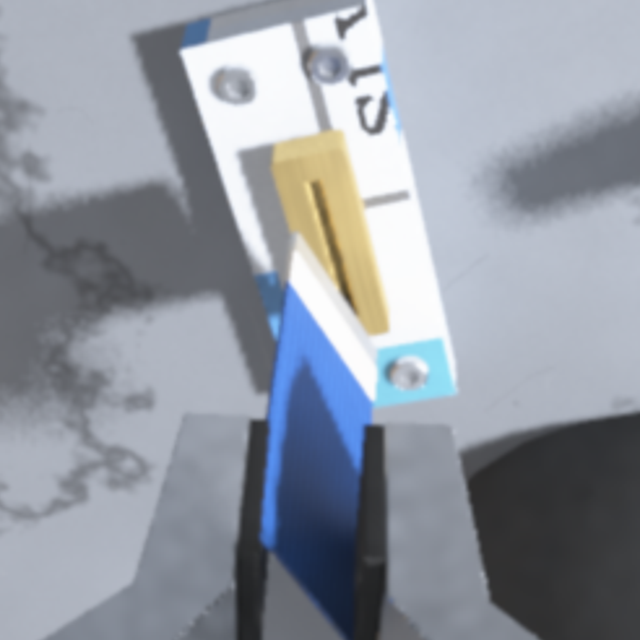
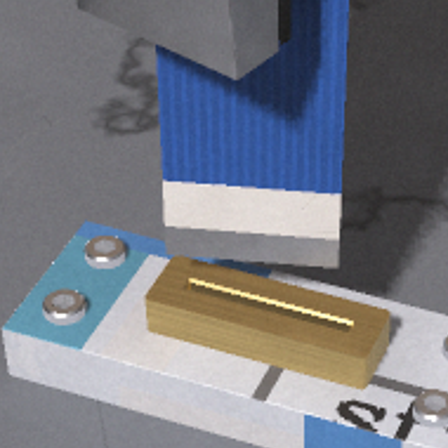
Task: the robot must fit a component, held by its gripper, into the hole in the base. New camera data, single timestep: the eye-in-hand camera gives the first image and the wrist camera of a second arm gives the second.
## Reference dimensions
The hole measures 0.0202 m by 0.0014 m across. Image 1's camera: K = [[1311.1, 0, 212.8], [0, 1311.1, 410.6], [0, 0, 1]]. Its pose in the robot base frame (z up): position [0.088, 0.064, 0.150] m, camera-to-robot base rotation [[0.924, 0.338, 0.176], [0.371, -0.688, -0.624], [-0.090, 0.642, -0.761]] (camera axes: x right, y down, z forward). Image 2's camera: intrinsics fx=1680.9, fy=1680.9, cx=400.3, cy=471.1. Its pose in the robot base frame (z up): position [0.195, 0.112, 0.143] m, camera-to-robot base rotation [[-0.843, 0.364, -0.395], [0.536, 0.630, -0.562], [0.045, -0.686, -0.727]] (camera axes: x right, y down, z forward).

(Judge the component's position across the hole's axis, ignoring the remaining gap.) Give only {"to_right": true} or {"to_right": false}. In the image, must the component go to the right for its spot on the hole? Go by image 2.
{"to_right": true}
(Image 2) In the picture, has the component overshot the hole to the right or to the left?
It has overshot to the left.
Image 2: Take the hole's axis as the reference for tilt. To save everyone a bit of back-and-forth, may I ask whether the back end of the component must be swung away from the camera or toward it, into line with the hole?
Toward
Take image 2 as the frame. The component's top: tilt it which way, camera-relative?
Toward the camera.
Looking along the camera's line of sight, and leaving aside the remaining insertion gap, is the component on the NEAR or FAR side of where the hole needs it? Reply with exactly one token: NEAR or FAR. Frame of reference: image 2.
FAR
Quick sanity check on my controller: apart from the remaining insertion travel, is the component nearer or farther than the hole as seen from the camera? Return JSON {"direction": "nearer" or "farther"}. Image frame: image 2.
{"direction": "farther"}
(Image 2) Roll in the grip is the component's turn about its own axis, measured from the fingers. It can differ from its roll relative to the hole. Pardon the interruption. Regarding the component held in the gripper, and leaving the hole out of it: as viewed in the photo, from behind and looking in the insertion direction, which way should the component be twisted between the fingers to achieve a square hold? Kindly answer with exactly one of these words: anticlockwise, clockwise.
clockwise
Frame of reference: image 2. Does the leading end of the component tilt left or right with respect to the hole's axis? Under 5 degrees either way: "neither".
neither
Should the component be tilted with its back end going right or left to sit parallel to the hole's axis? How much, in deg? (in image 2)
left, 1 degree
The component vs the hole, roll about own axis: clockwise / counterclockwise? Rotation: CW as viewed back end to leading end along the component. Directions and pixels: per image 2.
counterclockwise
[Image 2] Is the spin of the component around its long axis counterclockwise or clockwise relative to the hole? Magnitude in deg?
counterclockwise, 16 degrees
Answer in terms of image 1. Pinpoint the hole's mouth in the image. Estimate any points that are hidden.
(333, 252)
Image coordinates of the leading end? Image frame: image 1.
(335, 293)
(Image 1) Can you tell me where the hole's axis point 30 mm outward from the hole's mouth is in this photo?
(327, 407)
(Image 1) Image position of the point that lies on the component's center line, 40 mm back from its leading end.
(312, 529)
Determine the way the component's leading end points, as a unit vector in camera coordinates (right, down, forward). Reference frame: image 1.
[0.13, -0.65, 0.75]
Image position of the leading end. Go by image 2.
(252, 259)
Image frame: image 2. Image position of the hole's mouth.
(267, 304)
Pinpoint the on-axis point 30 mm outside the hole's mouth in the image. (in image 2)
(263, 85)
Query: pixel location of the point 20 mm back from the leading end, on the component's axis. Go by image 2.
(251, 107)
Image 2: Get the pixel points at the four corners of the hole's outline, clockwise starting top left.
(190, 280), (351, 322), (346, 330), (185, 287)
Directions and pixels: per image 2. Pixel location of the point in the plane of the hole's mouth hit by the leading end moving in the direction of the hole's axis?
(253, 301)
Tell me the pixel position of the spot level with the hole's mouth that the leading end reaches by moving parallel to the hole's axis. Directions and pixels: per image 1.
(336, 264)
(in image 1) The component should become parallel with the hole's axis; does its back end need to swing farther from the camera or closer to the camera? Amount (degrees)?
closer, 1 degree
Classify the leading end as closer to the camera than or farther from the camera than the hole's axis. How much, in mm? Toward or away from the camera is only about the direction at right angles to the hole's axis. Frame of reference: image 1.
farther, 2 mm
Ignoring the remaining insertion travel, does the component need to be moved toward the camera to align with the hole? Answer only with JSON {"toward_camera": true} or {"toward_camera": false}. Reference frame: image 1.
{"toward_camera": true}
